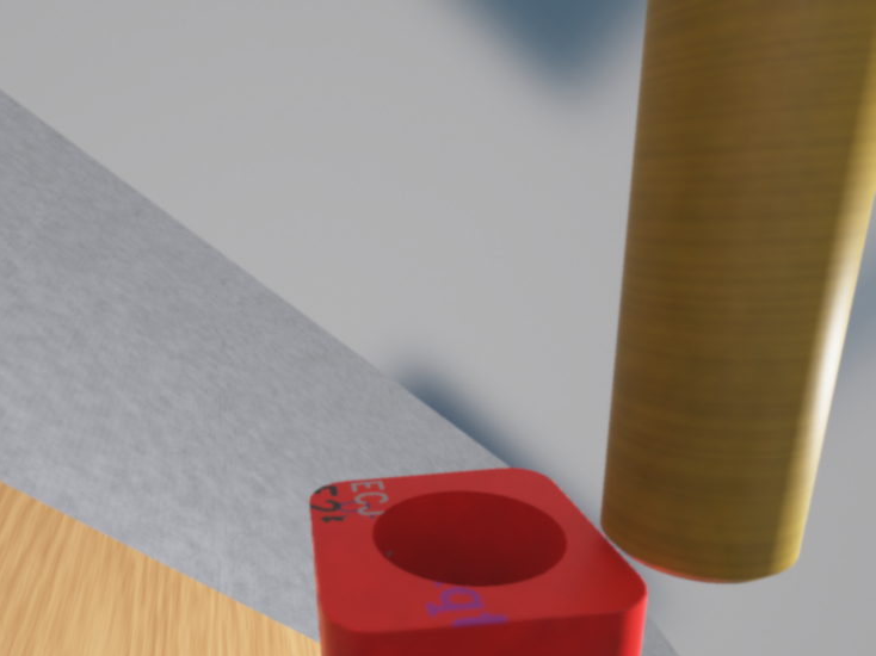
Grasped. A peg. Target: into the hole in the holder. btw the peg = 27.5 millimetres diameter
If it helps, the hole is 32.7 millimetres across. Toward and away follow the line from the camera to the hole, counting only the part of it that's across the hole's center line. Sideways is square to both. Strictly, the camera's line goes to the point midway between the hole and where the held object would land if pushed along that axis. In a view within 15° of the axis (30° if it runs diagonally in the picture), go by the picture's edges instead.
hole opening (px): (466, 532)
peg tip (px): (691, 542)
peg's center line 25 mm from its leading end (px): (713, 395)
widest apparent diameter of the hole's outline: 195 px
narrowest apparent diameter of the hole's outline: 95 px
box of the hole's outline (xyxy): [372, 490, 567, 586]
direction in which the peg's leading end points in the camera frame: [0.07, 0.94, 0.34]

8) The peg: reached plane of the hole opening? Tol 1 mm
yes
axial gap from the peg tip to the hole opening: 0 mm
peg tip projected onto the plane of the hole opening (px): (691, 543)
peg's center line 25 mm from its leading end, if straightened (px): (713, 395)
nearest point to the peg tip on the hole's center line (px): (466, 531)

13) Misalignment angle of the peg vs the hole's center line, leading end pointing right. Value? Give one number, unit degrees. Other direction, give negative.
0
